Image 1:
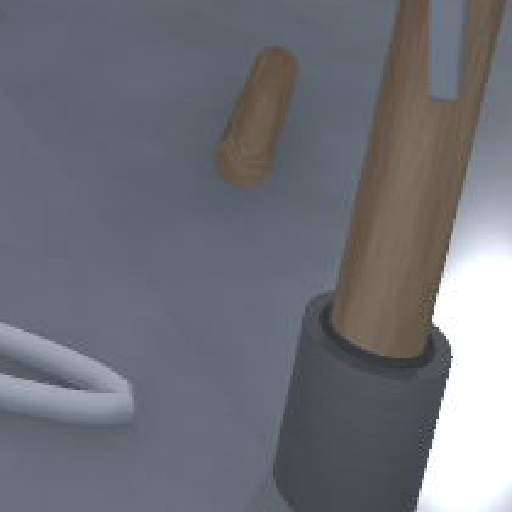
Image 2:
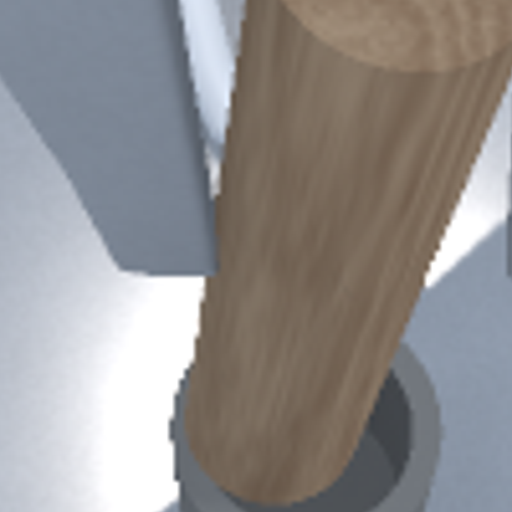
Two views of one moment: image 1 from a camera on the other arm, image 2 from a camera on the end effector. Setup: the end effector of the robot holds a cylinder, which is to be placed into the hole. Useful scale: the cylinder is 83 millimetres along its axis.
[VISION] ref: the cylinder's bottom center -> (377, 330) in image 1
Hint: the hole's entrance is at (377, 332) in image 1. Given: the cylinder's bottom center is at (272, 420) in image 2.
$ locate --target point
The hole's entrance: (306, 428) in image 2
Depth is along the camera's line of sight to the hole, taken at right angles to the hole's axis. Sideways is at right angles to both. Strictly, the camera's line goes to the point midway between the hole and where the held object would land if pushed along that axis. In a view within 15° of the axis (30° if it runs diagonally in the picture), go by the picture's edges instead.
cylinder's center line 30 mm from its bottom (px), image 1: (416, 154)
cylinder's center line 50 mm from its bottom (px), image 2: (335, 194)
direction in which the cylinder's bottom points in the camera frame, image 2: [-0.21, 0.25, 0.94]
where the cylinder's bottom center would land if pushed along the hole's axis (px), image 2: (272, 427)
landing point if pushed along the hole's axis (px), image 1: (374, 342)
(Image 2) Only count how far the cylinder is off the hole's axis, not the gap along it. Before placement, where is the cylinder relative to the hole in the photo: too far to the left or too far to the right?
It's too far to the left.
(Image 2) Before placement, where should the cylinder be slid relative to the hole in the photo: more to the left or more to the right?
It should be slid more to the right.
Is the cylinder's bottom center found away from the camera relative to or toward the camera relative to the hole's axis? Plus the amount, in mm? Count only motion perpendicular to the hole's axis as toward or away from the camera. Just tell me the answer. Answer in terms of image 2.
0.0 mm
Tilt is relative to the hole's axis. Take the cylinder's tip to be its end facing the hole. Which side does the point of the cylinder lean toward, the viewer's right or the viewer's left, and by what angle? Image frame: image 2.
The viewer's left, 4.5°
